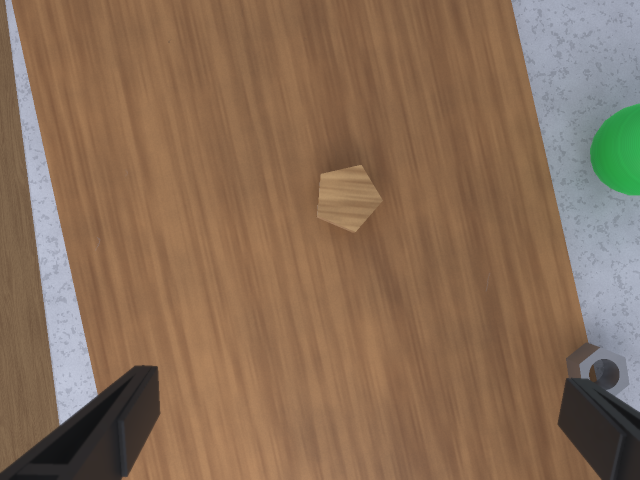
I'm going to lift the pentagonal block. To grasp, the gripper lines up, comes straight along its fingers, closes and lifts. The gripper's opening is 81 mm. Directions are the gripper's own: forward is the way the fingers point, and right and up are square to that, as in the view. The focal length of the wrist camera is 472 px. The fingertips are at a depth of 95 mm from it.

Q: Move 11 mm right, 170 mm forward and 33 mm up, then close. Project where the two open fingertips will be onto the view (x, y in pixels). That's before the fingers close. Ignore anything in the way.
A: [278, 157] and [430, 163]

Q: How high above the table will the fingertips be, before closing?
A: 15 mm

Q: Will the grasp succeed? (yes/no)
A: no
